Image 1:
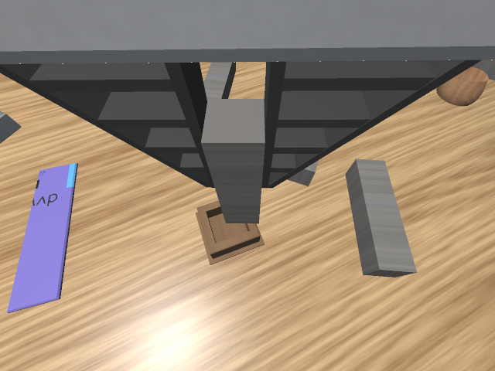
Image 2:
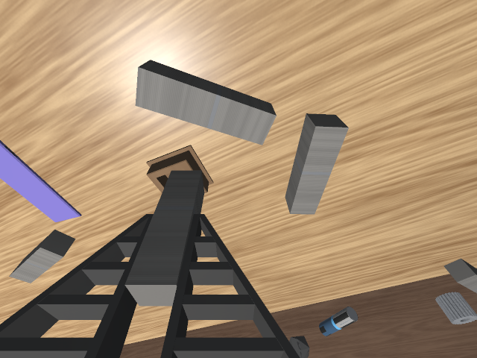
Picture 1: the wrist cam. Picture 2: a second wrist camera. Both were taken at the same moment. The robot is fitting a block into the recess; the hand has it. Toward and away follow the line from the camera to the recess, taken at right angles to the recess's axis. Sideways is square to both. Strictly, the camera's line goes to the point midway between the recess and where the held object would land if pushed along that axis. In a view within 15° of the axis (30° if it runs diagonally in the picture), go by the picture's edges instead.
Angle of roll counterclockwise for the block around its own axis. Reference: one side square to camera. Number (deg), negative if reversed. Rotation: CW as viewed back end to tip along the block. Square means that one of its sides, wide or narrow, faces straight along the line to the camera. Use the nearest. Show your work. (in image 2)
Across its tip, its midline runs from [174, 181] to [203, 181]
Square to the camera, that would run from [174, 178] to [202, 185]
So it's rolled about 20° counterclockwise
So: 20

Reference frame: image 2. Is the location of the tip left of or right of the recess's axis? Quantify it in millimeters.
right, 4.8 mm

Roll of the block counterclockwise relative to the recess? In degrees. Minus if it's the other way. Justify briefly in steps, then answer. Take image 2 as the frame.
Across its tip, its midline runs from [174, 181] to [203, 181]
Matched to the recess, that would run from [176, 186] to [201, 177]
So it's rolled about 22° clockwise
So: -22

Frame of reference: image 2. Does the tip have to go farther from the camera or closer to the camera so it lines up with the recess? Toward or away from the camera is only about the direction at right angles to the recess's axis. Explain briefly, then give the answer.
Image 2: tip at [188, 181], recess at [177, 184]
Image 1: tip at [242, 208], recess at [227, 221]
Let g be the gap along the axis, d the offset away from image 2's camera, and s the offset to the right in image 2
s ≈ 4.8 mm
In image 2 it looks -2.5 mm out along the axis: 0.66 g + 0.75 d - 0.02 s = -2.5
In image 1 it looks 4.1 mm out along the axis: 0.36 g - 0.77 d - 0.54 s = 4.1
Solving: g = 4.1 mm, d = -6.8 mm
So: farther

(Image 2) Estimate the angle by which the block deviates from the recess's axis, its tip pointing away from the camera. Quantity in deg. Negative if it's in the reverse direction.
-1

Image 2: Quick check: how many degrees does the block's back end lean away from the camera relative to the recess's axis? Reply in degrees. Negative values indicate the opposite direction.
1

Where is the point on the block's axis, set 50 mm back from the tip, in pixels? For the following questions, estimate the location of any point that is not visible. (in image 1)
[235, 129]

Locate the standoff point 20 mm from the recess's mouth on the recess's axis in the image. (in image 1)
[223, 202]

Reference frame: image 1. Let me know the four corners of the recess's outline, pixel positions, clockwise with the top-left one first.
[205, 211], [238, 200], [250, 230], [215, 243]

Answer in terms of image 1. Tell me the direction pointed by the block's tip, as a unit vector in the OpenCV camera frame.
[0.02, 0.49, 0.87]

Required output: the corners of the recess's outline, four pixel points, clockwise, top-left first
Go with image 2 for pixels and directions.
[156, 177], [183, 168], [198, 190], [173, 198]

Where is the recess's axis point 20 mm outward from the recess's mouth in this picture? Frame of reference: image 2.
[169, 212]

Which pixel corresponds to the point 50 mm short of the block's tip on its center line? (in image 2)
[159, 284]

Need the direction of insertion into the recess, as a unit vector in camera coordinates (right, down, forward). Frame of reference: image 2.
[-0.02, -0.61, 0.79]

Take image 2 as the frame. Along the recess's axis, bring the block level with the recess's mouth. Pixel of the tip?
[189, 176]

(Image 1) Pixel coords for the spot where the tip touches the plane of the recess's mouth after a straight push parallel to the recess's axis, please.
[242, 211]

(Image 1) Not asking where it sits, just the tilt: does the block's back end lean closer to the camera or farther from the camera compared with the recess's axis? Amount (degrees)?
0°
